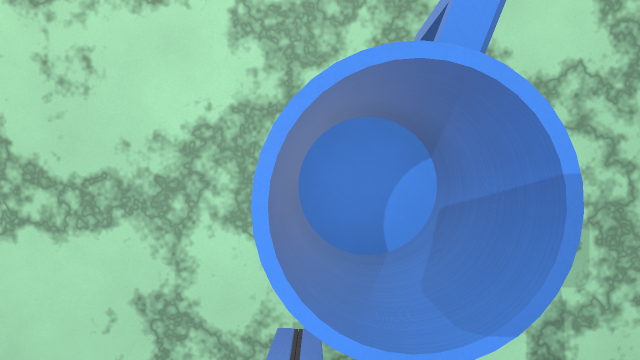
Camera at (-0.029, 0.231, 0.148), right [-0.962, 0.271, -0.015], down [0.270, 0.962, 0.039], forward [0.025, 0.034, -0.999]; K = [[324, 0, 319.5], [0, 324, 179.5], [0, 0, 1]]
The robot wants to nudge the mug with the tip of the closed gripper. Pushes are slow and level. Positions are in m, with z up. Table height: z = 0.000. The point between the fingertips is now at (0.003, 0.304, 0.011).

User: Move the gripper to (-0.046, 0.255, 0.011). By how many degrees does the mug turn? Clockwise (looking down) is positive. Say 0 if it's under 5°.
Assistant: -22

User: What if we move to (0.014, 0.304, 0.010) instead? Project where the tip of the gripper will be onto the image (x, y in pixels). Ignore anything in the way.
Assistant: (275, 355)
